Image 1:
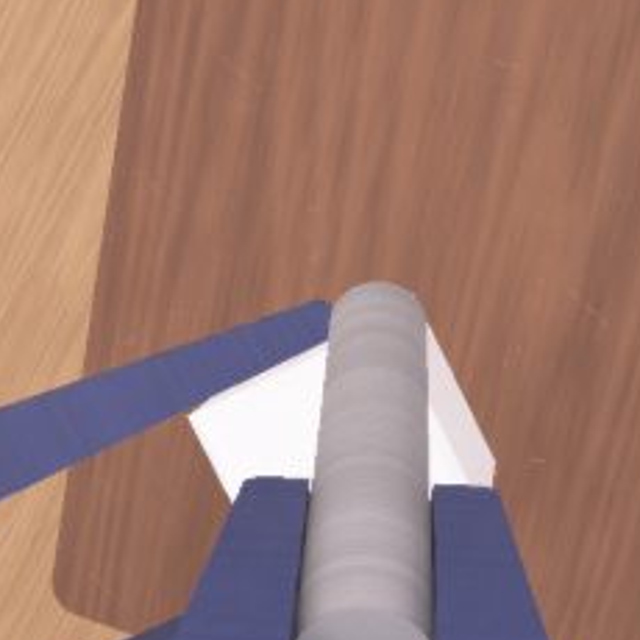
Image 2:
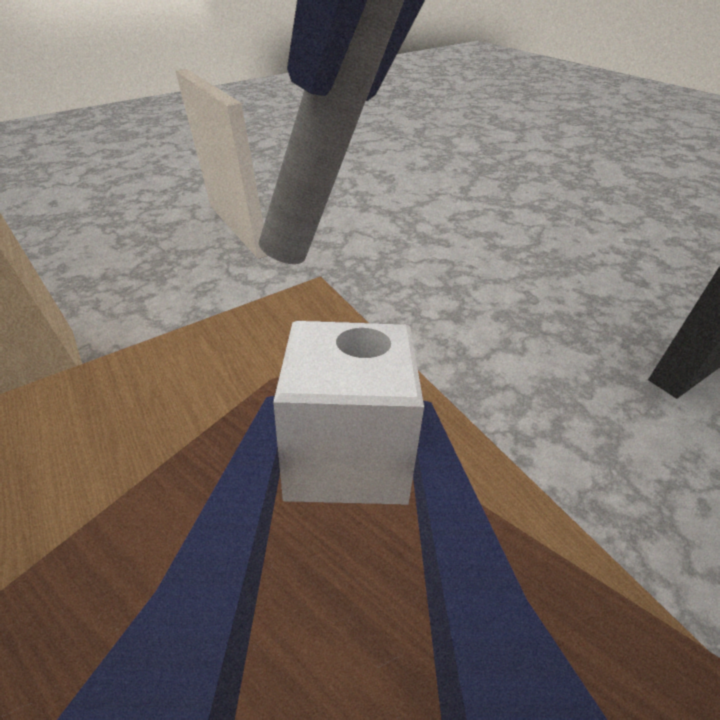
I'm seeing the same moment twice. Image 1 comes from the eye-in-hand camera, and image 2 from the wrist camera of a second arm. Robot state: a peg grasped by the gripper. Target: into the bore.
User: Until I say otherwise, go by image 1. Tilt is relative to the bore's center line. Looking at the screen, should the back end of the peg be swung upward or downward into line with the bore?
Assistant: upward
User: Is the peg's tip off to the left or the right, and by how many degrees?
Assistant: The left, 6°
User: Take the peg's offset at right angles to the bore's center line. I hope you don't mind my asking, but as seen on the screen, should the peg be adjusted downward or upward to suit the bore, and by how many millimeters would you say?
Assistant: Downward, 25 mm
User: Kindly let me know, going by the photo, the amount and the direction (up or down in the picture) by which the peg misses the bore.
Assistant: Up, 25 mm
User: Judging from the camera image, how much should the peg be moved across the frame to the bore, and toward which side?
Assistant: 2 mm toward the left
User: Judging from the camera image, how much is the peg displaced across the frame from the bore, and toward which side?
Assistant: 2 mm toward the right
